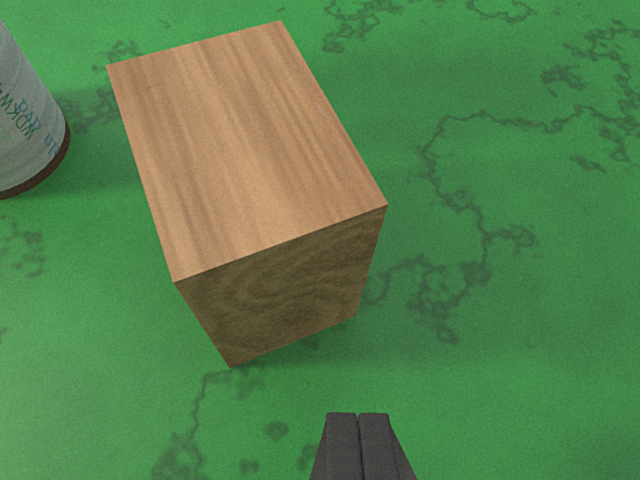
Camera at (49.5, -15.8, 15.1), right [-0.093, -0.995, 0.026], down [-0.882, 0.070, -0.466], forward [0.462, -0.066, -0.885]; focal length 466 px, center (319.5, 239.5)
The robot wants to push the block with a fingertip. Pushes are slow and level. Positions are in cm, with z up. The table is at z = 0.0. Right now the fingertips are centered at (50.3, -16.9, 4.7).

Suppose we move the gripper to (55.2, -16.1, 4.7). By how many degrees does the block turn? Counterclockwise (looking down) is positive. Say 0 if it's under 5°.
8
